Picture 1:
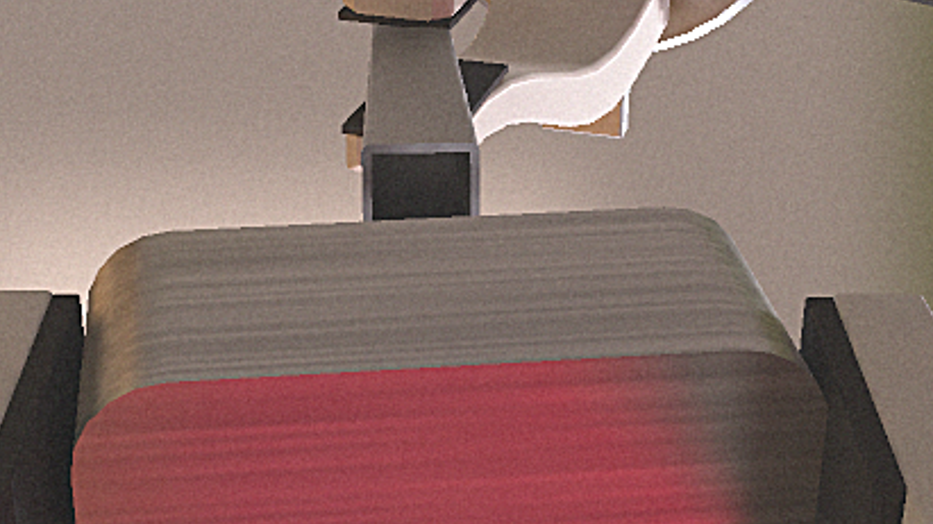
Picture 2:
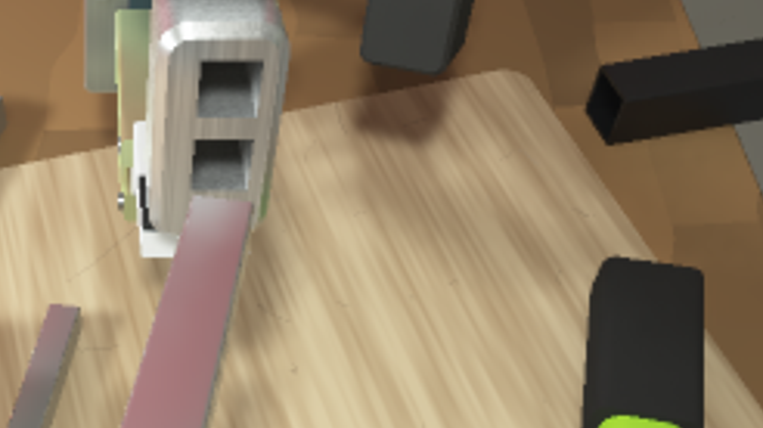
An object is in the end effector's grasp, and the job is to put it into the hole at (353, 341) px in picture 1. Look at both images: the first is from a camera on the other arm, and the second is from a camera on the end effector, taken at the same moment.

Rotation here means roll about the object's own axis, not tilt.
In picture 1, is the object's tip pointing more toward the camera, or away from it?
Toward
